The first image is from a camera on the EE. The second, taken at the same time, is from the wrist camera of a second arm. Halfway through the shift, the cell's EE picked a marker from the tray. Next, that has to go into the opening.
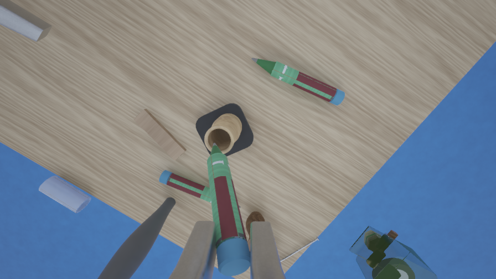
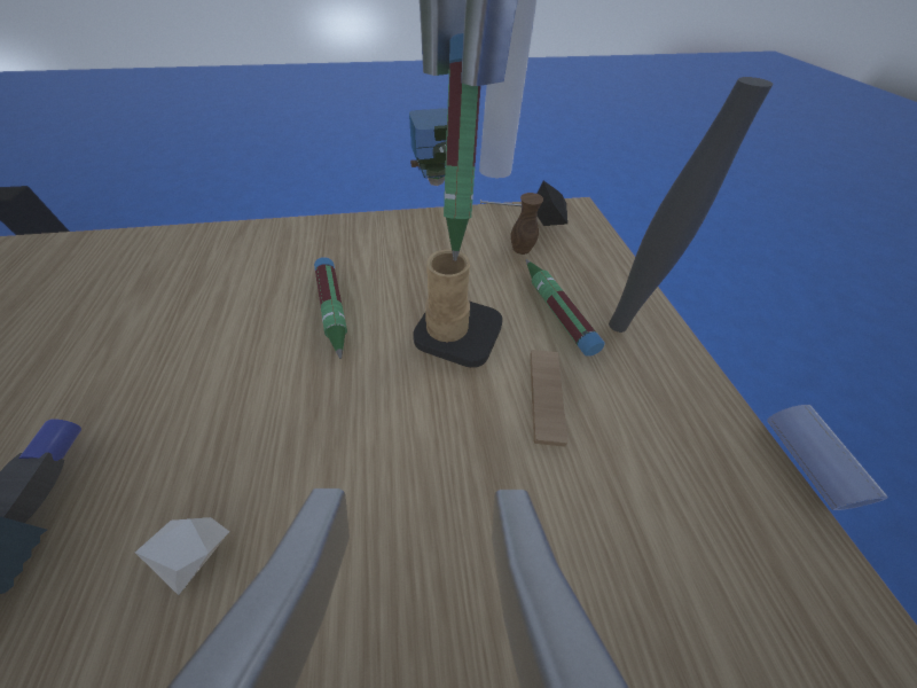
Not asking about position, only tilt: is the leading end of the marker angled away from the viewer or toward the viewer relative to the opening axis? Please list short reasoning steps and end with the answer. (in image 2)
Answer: If it were straight, the marker would be seen about 52° from end-on
It's seen about 76° from end-on
Its rear end leans 76 - 52 = 24° away from the viewer, so its leading end points toward the viewer
So: toward

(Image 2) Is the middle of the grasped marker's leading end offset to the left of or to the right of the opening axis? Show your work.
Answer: Leading end at (455, 260), opening at (448, 262)
Gap along the axis ≈ 2.3 mm
Pushed straight in, it lands at (455, 263)
Its miss has a component of 6.7 px to the right
Scale that way ≈ 1.8 px/mm
Offset = 6.7 / 1.8 = 3.7 mm
So: right
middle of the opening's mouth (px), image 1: (219, 140)
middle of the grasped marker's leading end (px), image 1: (214, 143)
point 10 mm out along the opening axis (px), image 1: (216, 143)
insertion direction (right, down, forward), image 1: [0.05, -0.24, 0.97]
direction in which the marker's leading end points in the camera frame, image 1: [-0.23, -0.51, 0.83]
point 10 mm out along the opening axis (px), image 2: (448, 247)
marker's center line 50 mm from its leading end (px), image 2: (460, 158)
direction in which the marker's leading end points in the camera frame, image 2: [-0.04, 0.89, 0.45]
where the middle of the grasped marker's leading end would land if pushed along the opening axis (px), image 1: (215, 142)
